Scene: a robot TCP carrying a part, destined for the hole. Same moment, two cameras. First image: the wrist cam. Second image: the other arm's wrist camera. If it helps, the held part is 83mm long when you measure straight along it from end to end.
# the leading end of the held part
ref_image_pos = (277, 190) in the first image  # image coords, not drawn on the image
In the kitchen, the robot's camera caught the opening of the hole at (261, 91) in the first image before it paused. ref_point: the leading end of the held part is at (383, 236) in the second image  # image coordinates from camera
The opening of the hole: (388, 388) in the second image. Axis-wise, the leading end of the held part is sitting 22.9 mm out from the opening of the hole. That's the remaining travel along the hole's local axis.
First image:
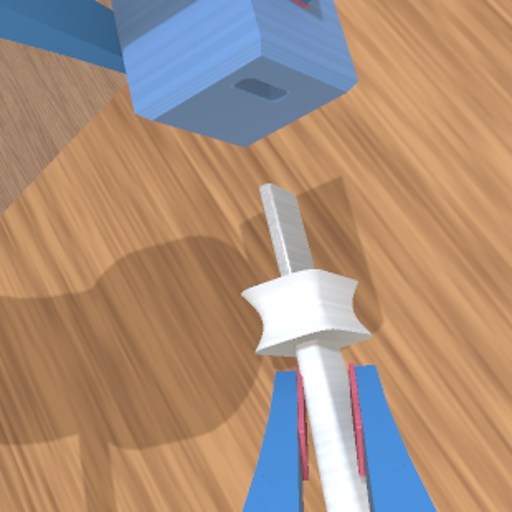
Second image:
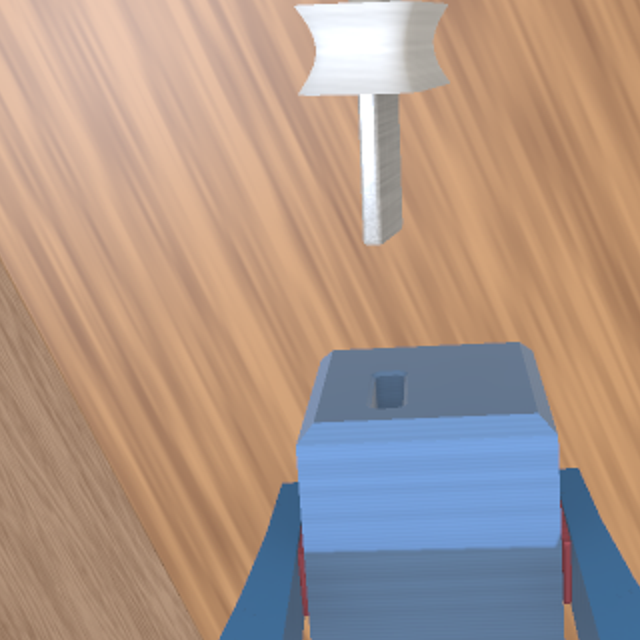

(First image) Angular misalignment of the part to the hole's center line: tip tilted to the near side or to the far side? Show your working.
If it were straight, the part would be seen about 70° from end-on
It's seen about 72° from end-on
Its tail end leans 72 - 70 = 2° to the far side, so its tip points to the near side
So: Near side
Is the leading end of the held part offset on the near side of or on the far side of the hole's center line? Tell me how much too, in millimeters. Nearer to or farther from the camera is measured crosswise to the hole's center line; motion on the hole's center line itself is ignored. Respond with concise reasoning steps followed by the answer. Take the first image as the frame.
The first image: tip at (277, 190), hole at (261, 91)
The second image: tip at (383, 236), hole at (388, 388)
Let g be the gap along the axis, d the offset away from the first image's camera, and s the offset to the right in the first image
s ≈ -2.0 mm
In the first image it looks 19.8 mm out along the axis: 0.9 g + 0.43 d = 19.8
In the second image it looks 0.7 mm across the axis (right is positive): 0.57 d - 0.82 s = 0.7
Solving: g = 22.8 mm, d = -1.6 mm
So: Near side, 1.6 mm
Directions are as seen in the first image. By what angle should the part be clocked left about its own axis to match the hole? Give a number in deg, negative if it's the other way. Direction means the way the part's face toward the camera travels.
12
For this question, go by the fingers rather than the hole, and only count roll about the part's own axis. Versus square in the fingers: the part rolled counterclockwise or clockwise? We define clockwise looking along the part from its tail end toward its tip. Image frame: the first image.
Counterclockwise
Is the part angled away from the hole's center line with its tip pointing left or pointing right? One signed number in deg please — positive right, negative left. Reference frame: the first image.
0
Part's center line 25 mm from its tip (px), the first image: (308, 312)
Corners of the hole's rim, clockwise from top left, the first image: (231, 87), (247, 78), (290, 94), (274, 103)
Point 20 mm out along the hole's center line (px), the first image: (284, 178)
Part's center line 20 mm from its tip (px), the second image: (378, 89)
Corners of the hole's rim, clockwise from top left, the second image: (375, 372), (404, 371), (402, 406), (370, 407)
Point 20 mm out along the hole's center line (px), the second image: (380, 252)
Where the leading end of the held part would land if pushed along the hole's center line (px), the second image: (393, 394)
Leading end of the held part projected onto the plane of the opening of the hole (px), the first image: (251, 90)
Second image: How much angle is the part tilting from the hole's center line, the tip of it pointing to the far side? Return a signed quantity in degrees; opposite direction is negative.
-1
